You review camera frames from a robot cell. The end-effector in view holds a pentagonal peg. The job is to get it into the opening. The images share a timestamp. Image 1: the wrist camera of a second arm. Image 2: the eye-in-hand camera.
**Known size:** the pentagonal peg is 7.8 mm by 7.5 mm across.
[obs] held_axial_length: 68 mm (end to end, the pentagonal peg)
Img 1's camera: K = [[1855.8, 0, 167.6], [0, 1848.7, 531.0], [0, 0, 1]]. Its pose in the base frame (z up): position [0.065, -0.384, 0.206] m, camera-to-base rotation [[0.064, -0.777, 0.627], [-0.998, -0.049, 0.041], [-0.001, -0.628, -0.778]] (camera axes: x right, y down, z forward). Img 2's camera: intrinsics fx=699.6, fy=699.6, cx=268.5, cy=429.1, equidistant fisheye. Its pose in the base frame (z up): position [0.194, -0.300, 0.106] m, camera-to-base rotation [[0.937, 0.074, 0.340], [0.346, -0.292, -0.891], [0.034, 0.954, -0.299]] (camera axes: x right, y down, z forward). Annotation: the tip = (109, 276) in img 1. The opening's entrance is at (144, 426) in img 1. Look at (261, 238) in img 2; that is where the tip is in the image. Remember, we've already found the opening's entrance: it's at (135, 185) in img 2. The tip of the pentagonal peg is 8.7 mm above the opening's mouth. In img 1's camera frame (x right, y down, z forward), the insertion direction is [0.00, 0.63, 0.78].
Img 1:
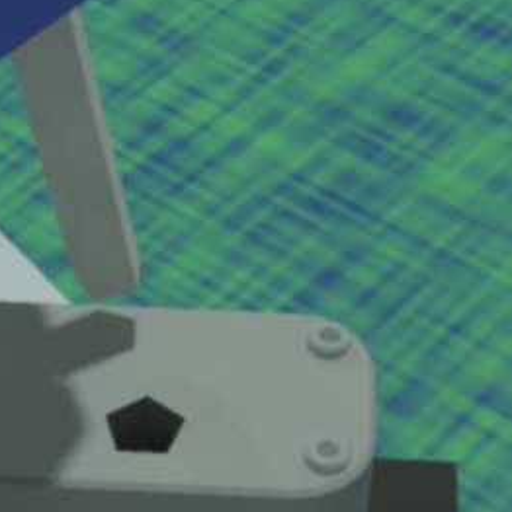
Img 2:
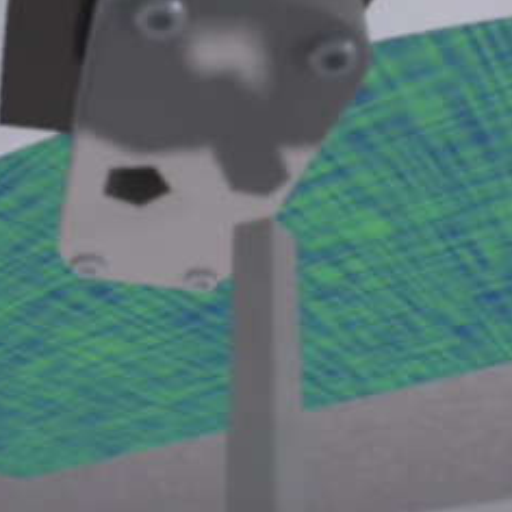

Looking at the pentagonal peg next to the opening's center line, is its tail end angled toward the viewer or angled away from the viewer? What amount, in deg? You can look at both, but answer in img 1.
4° toward
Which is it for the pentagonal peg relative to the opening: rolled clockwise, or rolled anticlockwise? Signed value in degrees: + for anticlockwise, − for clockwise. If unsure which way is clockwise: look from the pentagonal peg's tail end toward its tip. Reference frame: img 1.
20
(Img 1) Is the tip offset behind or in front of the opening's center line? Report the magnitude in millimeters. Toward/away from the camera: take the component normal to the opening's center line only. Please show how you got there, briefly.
Img 1: tip at (109, 276), opening at (144, 426)
Img 2: tip at (261, 238), opening at (135, 185)
Let g be the gap along the axis, d the offset away from img 1's camera, and s the offset to the right in img 1
s ≈ -3.5 mm
In img 1 it looks 17.2 mm out along the axis: 0.67 g + 0.74 d + 0.01 s = 17.2
In img 2 it looks 15.5 mm across the axis (right is positive): 1.0 d - 0.05 s = 15.5
Solving: g = 8.8 mm, d = 15.3 mm
So: 15.3 mm behind
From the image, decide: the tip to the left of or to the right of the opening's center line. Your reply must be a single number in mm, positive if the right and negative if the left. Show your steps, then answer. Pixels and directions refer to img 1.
Tip at (109, 276), opening at (144, 426)
Gap along the axis ≈ 8.7 mm
Pushed straight in, it lands at (111, 330)
Its miss has a component of 30.1 px to the left
Scale that way ≈ 8.69 px/mm
Offset = 30.1 / 8.69 = 3.5 mm
So: -3.5
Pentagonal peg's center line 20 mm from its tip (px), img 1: (76, 148)
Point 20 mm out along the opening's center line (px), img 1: (142, 298)
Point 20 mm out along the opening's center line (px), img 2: (126, 324)
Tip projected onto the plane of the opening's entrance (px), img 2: (259, 182)
